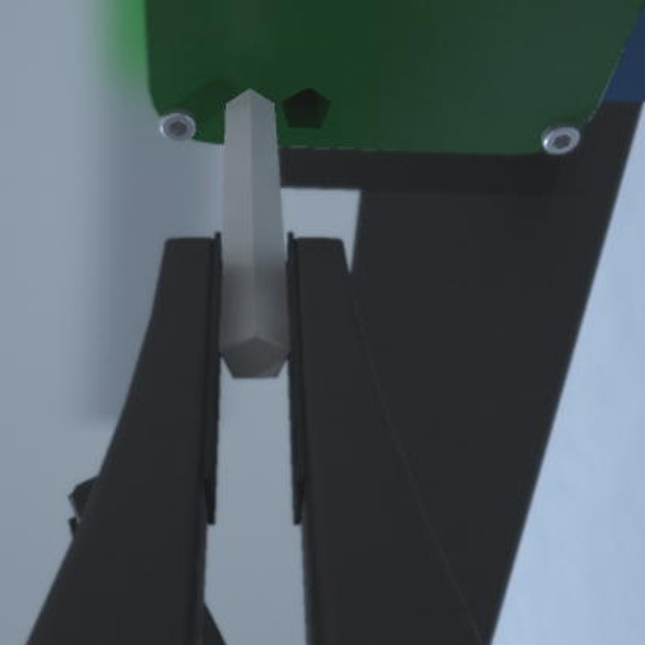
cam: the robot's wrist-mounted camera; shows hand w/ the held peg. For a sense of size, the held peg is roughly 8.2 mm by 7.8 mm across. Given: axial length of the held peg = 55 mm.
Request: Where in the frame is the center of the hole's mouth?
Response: x=306, y=110

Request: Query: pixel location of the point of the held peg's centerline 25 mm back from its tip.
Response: x=251, y=197

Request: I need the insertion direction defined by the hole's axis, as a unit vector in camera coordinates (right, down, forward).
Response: [-0.01, -0.67, 0.75]

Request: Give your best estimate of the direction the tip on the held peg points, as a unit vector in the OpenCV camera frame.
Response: [-0.01, -0.58, 0.81]

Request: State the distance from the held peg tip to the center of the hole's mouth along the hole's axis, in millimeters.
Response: 7

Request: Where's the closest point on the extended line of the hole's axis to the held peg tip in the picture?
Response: x=309, y=132

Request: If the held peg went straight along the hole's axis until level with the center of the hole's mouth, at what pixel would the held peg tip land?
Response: x=249, y=87

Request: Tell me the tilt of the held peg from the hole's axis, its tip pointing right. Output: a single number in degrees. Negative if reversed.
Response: -1

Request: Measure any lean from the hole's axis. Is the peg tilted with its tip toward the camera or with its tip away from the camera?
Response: It's tilted 6° with its tip away from the camera.

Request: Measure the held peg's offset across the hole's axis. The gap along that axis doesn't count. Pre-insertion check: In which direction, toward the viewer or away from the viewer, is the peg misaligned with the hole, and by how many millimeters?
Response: Toward the viewer, 6 mm
